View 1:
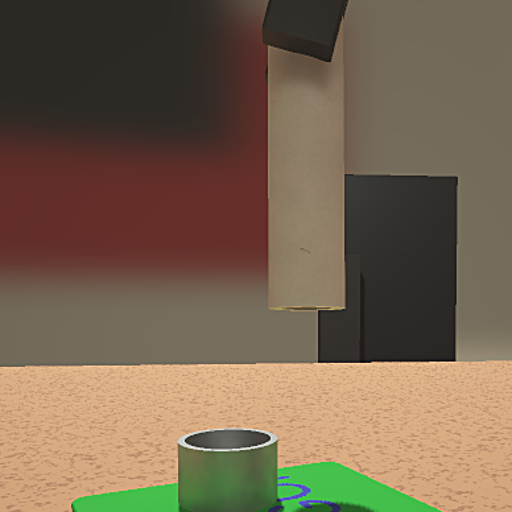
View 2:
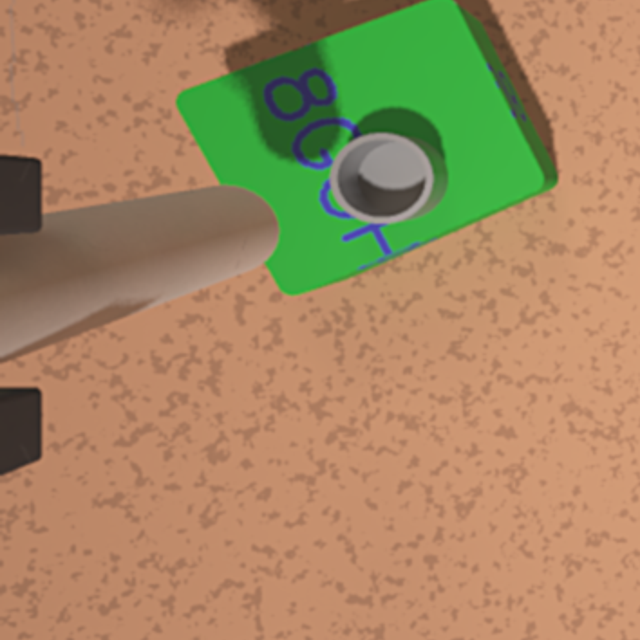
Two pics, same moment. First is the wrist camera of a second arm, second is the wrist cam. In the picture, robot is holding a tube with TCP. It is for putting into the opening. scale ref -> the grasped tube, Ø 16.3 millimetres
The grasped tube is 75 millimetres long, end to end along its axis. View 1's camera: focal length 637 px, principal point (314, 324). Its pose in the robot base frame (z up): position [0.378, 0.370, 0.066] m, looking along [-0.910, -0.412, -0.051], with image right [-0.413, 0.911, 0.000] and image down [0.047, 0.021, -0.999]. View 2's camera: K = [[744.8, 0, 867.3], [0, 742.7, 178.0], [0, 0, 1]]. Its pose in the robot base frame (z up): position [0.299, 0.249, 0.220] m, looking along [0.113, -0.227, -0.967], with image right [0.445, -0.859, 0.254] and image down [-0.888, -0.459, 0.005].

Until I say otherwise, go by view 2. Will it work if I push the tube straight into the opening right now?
No. Tilt the tube's tail end 4.7° up in the image, pivoting on its tip. Move the tube 8 mm up in the image and 17 mm closer to the camera. Then guide it straight in.
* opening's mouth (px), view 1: (228, 438)
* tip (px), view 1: (306, 308)
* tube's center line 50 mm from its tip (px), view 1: (305, 76)
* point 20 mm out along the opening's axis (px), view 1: (227, 338)
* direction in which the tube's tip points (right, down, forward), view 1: [0.01, 1.00, -0.03]
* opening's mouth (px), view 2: (382, 178)
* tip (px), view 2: (225, 230)
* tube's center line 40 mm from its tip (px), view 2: (43, 278)
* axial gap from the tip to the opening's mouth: 26 mm
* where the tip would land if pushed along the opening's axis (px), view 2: (296, 221)
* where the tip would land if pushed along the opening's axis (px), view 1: (306, 428)
